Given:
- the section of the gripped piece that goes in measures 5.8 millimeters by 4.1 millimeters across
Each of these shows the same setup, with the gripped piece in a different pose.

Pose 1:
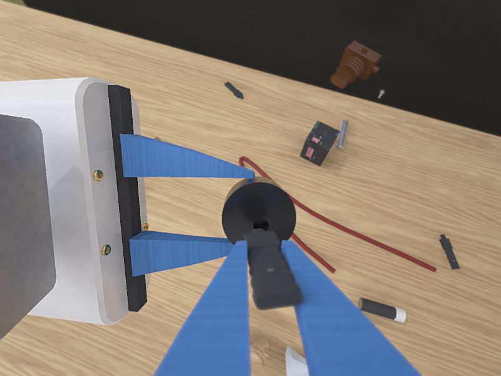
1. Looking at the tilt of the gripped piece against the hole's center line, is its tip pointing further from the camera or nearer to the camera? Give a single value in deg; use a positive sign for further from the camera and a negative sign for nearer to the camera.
3
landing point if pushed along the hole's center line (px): (256, 225)
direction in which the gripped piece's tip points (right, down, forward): [-0.05, -0.12, 0.99]
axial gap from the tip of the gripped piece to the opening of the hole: 9.1 mm

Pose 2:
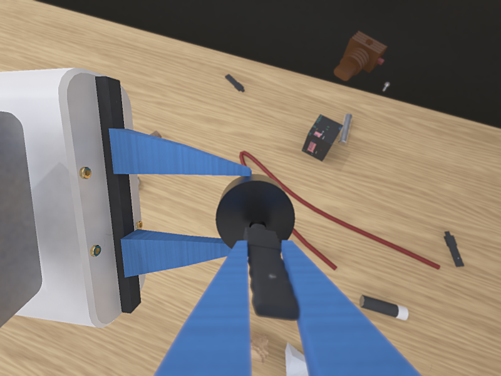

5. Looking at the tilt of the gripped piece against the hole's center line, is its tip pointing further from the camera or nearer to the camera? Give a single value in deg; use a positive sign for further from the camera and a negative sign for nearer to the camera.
-1
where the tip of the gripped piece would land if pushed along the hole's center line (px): (257, 226)
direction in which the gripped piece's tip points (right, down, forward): [-0.05, -0.22, 0.97]
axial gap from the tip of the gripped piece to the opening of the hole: 3.1 mm

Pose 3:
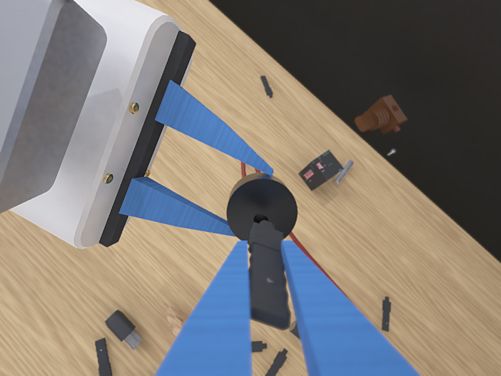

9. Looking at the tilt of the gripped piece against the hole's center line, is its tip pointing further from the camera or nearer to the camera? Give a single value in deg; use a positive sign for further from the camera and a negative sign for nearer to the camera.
-3
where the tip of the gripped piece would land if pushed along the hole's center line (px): (263, 213)
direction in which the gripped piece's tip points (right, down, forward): [0.06, -0.28, 0.96]
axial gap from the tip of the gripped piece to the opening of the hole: 14.5 mm

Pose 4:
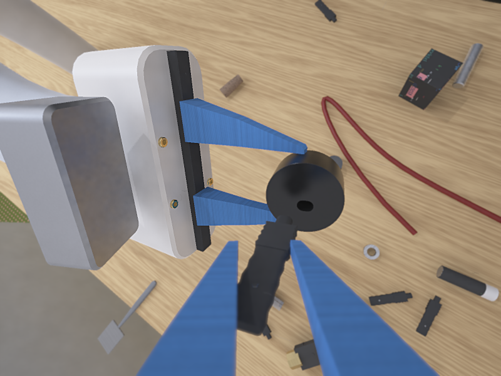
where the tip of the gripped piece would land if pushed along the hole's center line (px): (290, 204)
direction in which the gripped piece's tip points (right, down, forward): [0.34, -0.41, 0.85]
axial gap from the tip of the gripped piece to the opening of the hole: 11.7 mm

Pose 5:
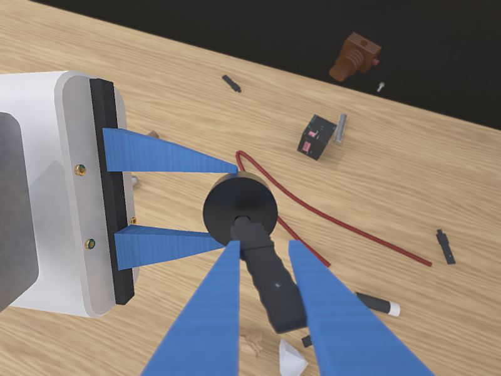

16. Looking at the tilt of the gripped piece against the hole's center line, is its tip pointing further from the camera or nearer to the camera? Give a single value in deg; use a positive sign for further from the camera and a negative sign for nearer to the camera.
-11
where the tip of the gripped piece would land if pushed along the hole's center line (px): (242, 213)
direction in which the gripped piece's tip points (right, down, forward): [-0.28, -0.37, 0.88]
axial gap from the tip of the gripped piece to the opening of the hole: 9.8 mm
